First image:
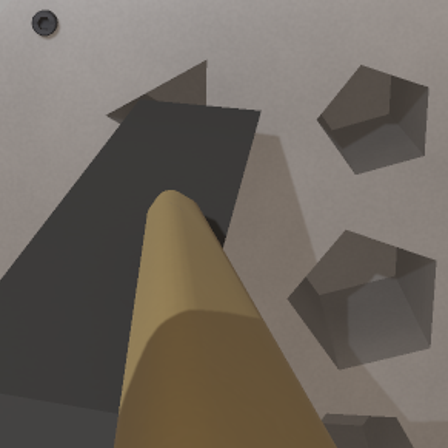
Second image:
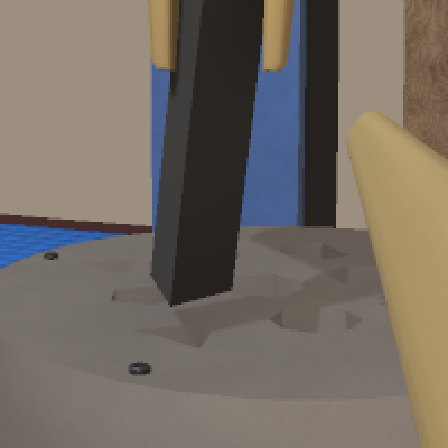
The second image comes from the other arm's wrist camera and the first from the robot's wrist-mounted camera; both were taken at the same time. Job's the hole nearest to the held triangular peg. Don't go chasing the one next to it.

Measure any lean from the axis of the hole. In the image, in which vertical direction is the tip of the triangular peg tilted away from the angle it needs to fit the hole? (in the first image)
Up

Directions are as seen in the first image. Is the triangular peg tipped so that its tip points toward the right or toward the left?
Its tip points toward the right.

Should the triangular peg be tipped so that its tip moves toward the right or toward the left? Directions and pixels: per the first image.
Its tip should move toward the left.

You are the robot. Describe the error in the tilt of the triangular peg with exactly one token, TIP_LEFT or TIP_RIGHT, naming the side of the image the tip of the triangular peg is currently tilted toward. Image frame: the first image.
TIP_RIGHT

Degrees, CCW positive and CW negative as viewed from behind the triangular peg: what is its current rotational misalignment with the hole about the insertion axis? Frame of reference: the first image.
-33°

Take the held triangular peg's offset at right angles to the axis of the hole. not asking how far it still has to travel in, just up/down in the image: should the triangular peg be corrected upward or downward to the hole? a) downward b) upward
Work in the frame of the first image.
b

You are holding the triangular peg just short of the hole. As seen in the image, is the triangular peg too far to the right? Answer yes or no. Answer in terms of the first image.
Yes
